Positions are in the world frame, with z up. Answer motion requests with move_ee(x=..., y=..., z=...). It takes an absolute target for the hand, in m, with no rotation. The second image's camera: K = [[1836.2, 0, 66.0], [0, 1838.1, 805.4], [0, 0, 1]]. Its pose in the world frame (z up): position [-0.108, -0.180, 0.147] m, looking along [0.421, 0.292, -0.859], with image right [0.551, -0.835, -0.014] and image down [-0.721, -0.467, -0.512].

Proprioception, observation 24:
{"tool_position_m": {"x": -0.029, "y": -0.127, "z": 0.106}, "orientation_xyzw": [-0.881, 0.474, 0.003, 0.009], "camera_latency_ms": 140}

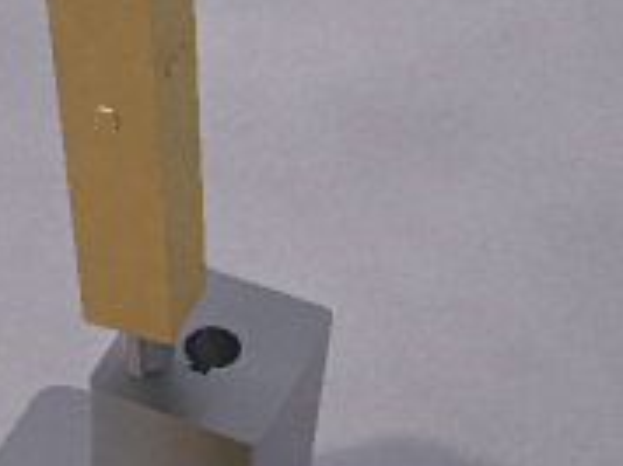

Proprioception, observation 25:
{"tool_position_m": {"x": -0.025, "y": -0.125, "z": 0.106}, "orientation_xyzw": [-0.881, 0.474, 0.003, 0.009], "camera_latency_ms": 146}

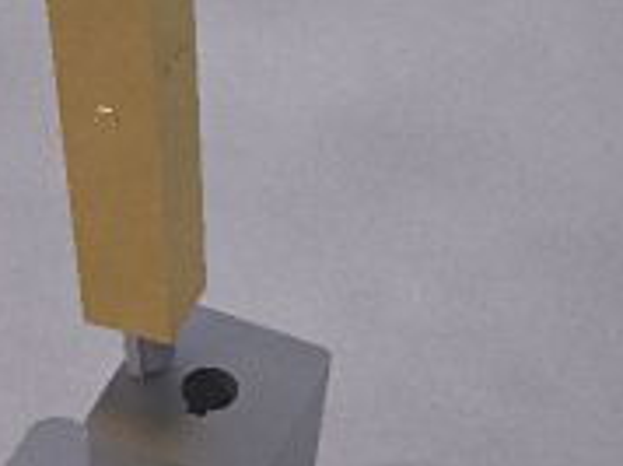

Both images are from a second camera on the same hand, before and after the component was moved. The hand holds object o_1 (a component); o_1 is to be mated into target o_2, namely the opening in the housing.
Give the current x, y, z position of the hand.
{"x": -0.025, "y": -0.125, "z": 0.106}
